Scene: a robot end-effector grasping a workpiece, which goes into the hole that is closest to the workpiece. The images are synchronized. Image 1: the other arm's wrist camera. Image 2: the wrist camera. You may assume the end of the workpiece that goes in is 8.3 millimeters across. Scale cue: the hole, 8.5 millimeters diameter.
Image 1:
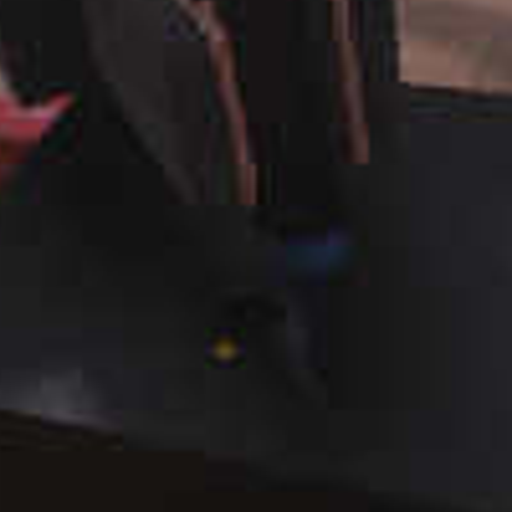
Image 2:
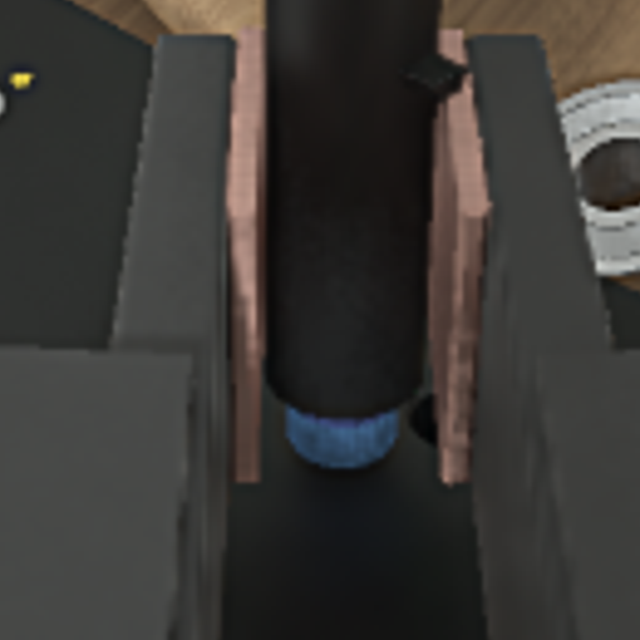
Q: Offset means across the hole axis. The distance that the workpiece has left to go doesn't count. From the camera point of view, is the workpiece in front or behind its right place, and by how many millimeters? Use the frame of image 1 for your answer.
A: Behind, 6.8 mm
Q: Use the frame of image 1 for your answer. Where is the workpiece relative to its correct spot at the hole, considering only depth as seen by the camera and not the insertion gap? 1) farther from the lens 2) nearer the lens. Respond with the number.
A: 1
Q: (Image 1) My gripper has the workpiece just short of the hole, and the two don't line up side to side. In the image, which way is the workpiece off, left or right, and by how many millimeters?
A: Right, 8.3 mm
